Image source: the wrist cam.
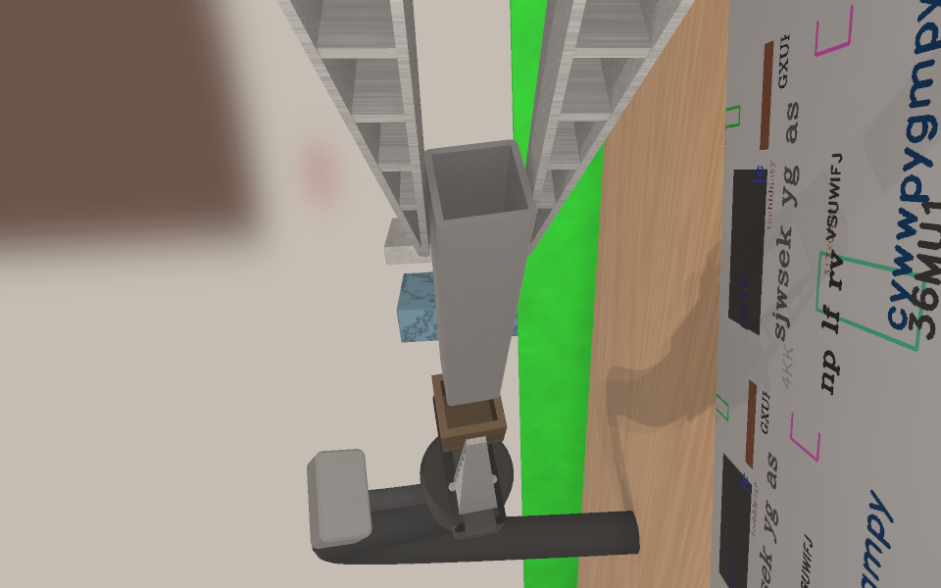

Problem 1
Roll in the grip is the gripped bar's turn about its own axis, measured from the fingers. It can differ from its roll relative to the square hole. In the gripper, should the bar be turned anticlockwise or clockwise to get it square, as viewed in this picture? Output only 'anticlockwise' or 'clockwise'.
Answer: clockwise
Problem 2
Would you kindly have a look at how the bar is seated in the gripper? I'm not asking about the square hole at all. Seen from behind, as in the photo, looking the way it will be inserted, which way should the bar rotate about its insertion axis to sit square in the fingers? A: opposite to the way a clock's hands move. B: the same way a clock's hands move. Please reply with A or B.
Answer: B
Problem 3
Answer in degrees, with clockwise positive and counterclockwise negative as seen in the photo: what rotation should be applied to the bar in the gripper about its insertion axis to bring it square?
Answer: +9°
